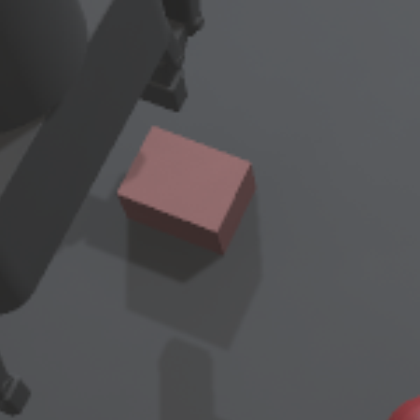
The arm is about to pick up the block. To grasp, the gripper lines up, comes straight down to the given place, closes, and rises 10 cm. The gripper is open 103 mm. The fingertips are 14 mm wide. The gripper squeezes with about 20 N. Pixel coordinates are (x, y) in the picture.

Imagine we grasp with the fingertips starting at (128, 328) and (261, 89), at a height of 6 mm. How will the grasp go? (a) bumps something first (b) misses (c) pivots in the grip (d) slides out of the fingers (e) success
e
